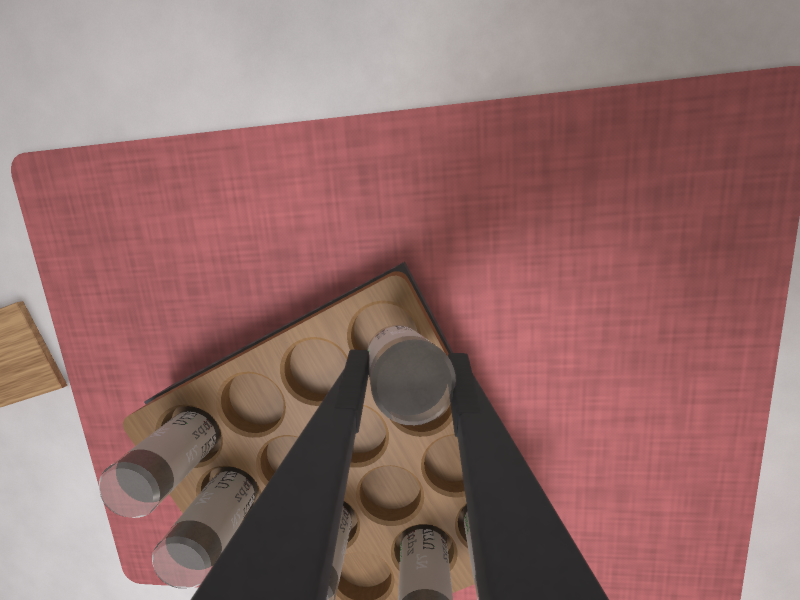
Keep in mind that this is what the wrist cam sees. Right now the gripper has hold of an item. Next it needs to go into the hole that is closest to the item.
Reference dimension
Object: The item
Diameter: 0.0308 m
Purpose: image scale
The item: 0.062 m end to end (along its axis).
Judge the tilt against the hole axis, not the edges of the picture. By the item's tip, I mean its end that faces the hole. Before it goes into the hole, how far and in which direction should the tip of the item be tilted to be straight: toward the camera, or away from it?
10.6° toward the camera
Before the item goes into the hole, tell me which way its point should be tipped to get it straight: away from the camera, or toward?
Toward
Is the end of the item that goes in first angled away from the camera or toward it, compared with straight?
away
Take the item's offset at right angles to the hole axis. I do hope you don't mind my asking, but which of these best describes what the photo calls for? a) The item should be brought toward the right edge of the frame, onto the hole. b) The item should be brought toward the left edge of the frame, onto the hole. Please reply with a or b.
b
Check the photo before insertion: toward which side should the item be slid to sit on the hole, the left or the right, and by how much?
The left, 9 mm
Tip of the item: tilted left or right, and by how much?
Left by 6.6°
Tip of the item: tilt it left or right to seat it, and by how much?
Right by 6.6°
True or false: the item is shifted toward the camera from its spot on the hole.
False
